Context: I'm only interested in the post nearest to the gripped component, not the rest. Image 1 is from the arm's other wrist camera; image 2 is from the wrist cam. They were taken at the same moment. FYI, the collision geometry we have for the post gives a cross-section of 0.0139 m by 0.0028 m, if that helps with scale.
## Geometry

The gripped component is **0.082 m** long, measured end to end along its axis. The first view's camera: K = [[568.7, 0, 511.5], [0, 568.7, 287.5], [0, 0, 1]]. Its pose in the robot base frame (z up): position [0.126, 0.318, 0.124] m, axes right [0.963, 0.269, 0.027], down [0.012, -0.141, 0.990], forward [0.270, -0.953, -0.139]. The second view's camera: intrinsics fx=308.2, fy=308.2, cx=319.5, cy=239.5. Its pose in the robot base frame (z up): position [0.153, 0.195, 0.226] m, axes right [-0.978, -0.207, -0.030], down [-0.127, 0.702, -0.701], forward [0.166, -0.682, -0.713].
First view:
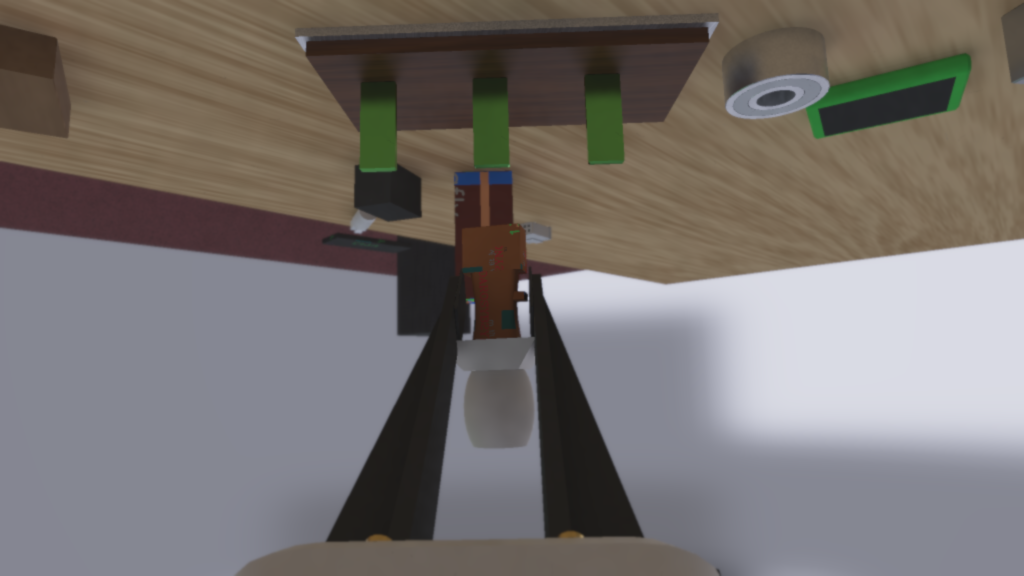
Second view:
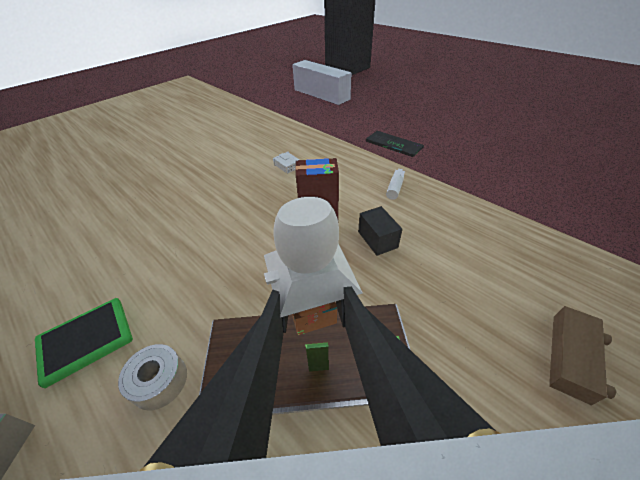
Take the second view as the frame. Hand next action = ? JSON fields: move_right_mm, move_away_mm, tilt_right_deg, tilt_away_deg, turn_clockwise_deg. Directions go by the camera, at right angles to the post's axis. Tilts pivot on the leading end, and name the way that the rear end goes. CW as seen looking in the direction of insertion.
{"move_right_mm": 0.2, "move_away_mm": -3.0, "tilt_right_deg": 0, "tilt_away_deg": 1, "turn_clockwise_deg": 13}

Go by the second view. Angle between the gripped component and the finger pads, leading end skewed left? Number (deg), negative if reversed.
-1

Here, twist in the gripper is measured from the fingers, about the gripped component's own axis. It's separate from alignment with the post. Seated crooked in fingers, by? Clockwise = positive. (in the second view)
-13°
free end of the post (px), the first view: (491, 167)
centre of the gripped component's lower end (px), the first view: (494, 229)
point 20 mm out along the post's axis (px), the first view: (493, 217)
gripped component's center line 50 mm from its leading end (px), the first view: (497, 358)
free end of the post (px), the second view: (316, 344)
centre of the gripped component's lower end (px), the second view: (314, 320)
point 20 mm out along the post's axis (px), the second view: (315, 328)
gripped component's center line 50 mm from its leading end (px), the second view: (309, 264)
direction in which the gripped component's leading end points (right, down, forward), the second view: [0.03, 0.69, 0.72]
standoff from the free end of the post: 24.0 mm
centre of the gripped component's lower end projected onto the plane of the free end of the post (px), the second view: (316, 340)
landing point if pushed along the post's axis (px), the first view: (492, 170)
